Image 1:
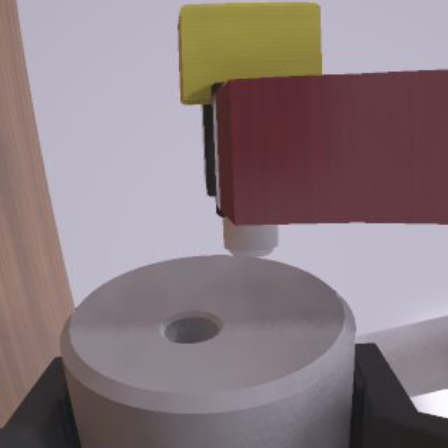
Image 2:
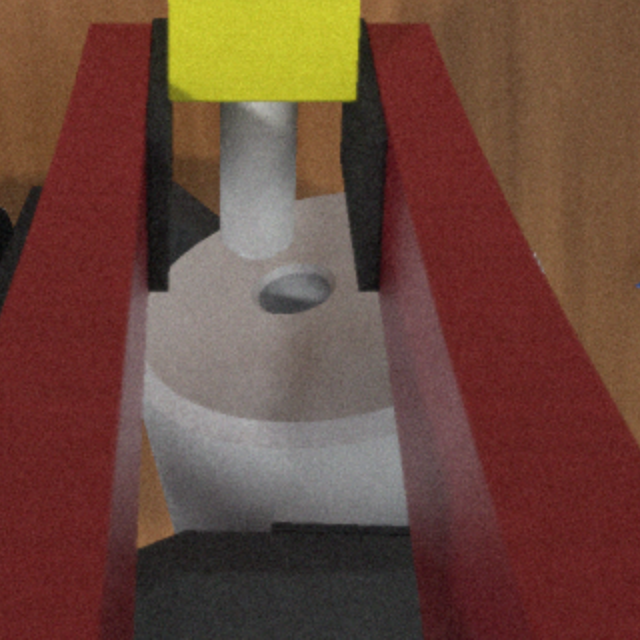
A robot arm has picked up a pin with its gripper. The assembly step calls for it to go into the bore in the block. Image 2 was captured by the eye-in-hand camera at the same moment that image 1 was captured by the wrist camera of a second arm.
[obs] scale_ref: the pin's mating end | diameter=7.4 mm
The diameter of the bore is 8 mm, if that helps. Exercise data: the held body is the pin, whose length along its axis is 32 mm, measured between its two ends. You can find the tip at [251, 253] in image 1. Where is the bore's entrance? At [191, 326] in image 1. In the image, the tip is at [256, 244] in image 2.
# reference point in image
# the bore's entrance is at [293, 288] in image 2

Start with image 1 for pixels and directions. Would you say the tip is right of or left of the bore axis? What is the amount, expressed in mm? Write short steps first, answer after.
Tip at [251, 253], bore at [191, 326]
Gap along the axis ≈ 11.7 mm
Pushed straight in, it lands at [254, 327]
Its miss has a component of 62.8 px right
Scale that way ≈ 6.93 px/mm
Offset = 62.8 / 6.93 = 9.1 mm
So: right, 9.1 mm
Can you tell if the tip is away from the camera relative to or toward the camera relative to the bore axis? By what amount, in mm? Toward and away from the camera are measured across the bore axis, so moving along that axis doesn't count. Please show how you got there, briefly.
Image 1: tip at [251, 253], bore at [191, 326]
Image 2: tip at [256, 244], bore at [293, 288]
Let g be the gap along the axis, d the offset away from image 1's camera, and s the offset to the right in image 1
s ≈ 9.1 mm
In image 1 it looks 9.2 mm out along the axis: 0.86 g + 0.5 d - 0.03 s = 9.2
In image 2 it looks -2.6 mm across the axis (right is positive): 0.99 d - 0.14 s = -2.6
Solving: g = 11.8 mm, d = -1.3 mm
So: toward, 1.3 mm
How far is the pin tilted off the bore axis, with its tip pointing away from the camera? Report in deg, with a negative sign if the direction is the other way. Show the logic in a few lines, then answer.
If it were straight, the pin would be seen about 66° from end-on
It's seen about 77° from end-on
Its back end leans 77 - 66 = 11° away from the camera, so its tip points toward the camera
So: -11
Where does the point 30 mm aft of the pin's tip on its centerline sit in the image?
[243, 29]
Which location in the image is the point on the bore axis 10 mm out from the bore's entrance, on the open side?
[185, 264]
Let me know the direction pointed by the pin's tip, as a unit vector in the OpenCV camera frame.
[0.03, 0.96, 0.26]
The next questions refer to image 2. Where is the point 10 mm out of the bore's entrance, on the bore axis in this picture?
[276, 209]
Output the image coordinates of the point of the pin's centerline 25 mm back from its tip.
[260, 17]
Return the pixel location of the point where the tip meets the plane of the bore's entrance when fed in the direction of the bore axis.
[278, 340]
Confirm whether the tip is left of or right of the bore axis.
left
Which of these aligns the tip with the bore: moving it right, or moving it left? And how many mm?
right, 2.7 mm
